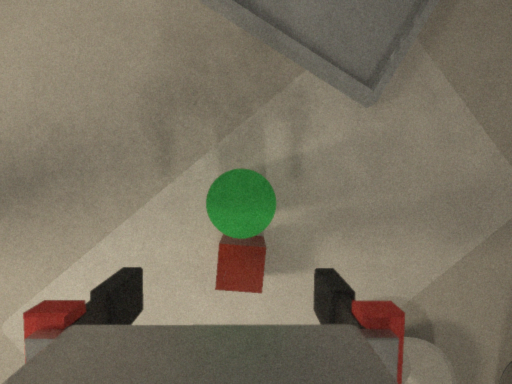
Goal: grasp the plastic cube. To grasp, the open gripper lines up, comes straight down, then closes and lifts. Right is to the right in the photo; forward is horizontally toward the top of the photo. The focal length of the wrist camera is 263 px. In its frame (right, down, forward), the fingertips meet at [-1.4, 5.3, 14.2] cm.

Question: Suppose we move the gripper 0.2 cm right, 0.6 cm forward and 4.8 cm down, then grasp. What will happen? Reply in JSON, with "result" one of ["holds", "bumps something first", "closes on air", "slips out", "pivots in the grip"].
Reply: {"result": "closes on air"}

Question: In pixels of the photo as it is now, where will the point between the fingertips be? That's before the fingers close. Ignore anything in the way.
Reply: [237, 252]

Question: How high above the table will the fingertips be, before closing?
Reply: 3.7 cm
